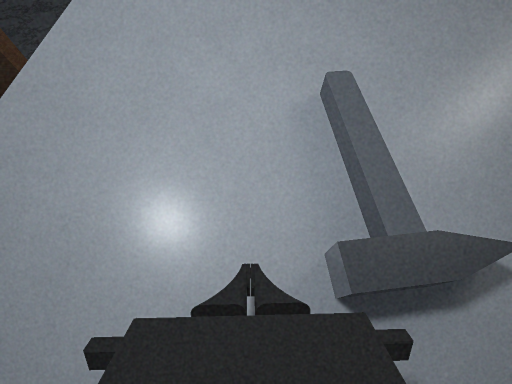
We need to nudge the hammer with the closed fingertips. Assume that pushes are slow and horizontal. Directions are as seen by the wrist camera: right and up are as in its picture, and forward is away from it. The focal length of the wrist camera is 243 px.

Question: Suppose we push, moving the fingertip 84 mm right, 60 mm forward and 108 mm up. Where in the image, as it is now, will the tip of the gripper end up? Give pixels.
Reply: (357, 109)

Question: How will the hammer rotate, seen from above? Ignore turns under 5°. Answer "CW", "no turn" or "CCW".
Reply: CW
